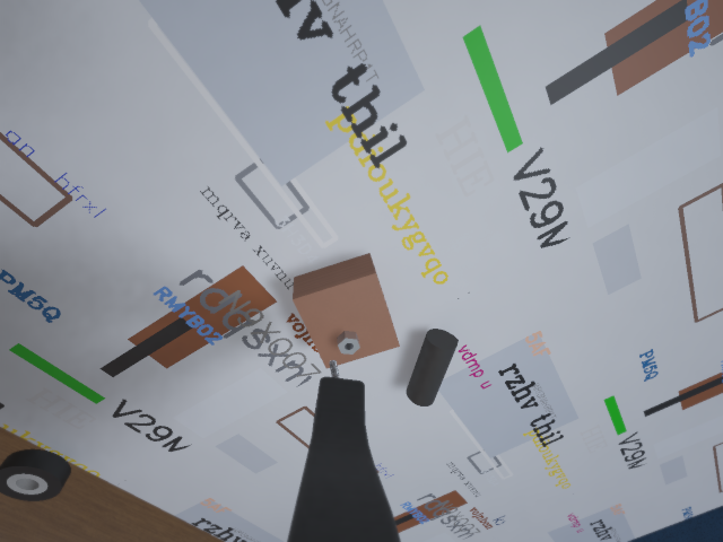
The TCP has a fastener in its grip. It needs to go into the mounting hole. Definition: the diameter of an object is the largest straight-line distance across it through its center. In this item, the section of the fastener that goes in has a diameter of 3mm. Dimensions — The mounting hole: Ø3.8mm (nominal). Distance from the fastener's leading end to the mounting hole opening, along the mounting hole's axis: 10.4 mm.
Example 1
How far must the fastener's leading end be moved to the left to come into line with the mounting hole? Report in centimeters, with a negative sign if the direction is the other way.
-0.7
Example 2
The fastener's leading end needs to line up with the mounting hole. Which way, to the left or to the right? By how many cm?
0.7 cm right
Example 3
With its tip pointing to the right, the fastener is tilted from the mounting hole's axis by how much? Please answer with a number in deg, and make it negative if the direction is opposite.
-5.6
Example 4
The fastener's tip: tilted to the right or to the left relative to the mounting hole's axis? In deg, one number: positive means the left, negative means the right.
5.6
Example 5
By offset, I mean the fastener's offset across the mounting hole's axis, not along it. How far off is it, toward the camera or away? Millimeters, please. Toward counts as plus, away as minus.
+2 mm
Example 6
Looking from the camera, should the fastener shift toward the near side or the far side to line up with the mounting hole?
Far side
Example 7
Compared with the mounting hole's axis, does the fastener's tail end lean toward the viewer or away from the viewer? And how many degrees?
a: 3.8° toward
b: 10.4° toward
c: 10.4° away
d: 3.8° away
c
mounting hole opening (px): (349, 346)
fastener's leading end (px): (332, 362)
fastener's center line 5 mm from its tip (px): (334, 372)
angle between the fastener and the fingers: 16.8°
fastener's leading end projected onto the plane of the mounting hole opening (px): (331, 344)
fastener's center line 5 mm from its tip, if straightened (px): (333, 371)
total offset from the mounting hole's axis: 0.8 cm
